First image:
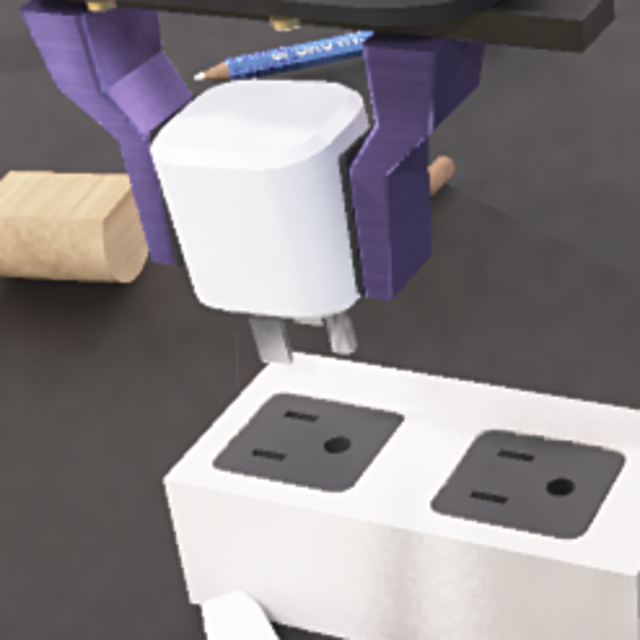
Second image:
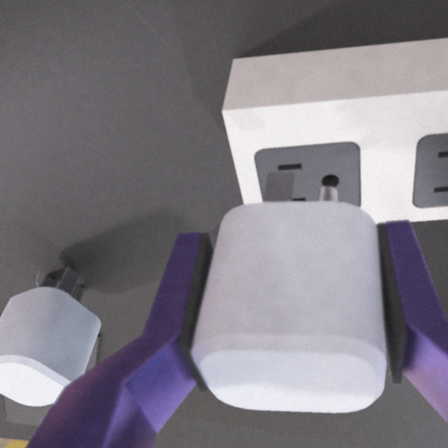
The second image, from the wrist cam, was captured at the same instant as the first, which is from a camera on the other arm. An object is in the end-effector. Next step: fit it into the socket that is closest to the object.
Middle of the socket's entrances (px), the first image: (309,439)
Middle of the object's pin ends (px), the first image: (318,345)
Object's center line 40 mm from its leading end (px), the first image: (266,158)
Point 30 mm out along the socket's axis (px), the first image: (287,302)
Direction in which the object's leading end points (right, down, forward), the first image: [0.17, 0.83, 0.53]
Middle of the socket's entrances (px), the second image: (309,183)
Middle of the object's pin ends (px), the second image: (304,191)
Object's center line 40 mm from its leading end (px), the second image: (292,340)
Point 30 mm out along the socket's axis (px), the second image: (312,263)
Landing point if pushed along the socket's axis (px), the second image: (303,156)
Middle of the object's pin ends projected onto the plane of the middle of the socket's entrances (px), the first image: (328,410)
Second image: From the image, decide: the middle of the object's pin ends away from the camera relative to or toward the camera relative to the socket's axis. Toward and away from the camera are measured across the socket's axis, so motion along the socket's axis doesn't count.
Toward
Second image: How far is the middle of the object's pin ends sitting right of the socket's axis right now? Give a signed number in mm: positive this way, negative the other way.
-2
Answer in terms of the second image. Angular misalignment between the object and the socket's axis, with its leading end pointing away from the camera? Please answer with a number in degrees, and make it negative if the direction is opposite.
-4
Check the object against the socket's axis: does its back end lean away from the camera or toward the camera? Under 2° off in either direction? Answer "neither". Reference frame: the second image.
Away
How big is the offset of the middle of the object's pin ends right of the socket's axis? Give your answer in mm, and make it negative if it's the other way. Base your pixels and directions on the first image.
4
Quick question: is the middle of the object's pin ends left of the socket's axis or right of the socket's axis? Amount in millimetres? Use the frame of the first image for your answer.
Right, 4 mm
